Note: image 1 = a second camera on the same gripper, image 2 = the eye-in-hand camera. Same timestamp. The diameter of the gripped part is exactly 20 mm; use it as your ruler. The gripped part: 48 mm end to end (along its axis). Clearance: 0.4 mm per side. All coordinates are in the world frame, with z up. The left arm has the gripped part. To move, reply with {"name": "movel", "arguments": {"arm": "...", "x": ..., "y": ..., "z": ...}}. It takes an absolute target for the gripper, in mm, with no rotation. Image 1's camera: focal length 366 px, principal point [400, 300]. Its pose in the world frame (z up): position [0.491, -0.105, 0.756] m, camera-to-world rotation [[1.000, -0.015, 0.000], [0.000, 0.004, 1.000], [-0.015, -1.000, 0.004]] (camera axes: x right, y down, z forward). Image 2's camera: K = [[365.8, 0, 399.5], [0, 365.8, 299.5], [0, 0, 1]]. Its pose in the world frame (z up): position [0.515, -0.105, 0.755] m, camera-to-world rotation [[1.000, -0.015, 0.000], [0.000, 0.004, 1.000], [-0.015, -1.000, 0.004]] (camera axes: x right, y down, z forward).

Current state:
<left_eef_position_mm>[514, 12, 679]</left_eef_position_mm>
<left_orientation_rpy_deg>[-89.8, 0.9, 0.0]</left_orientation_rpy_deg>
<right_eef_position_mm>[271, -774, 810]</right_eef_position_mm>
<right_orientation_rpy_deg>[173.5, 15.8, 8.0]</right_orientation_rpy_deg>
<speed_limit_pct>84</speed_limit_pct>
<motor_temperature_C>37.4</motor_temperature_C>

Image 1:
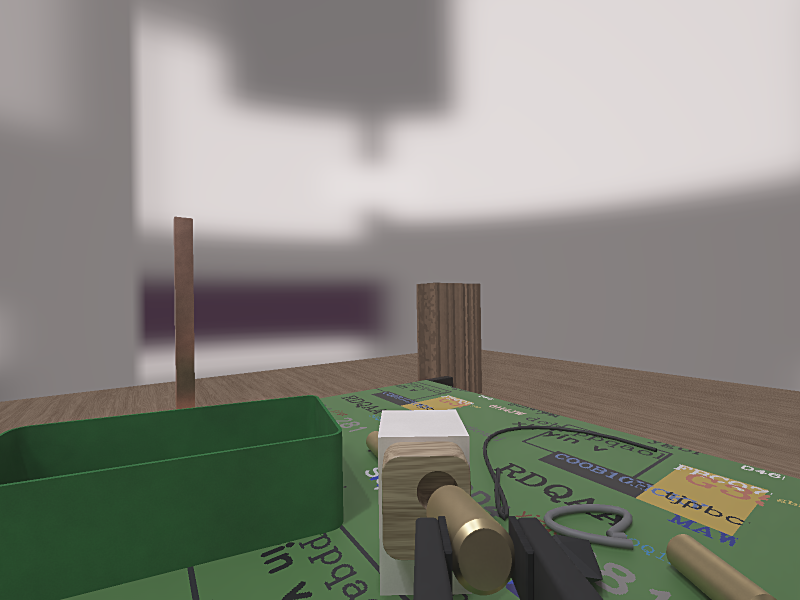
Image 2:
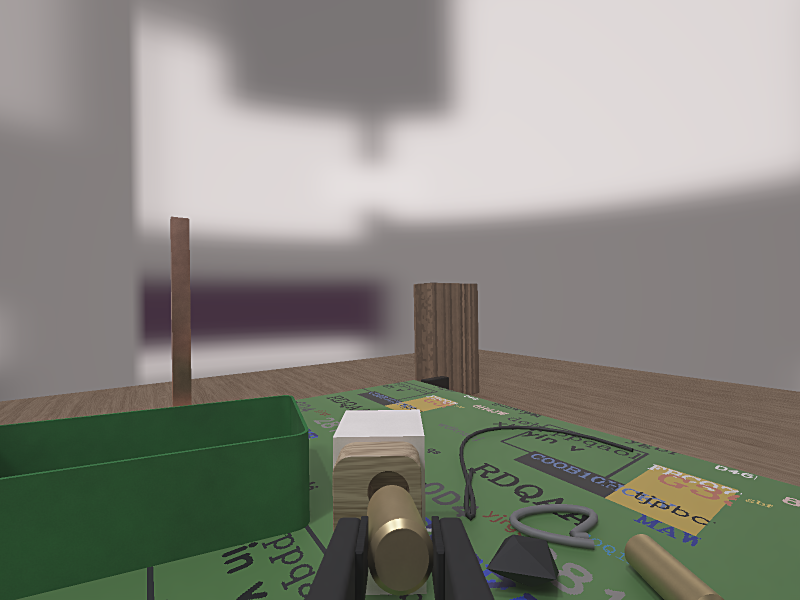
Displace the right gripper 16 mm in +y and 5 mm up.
{"name": "movel", "arguments": {"arm": "right", "x": 271, "y": -758, "z": 815}}
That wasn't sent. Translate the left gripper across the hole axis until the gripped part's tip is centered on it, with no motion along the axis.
{"name": "movel", "arguments": {"arm": "left", "x": 512, "y": 12, "z": 672}}
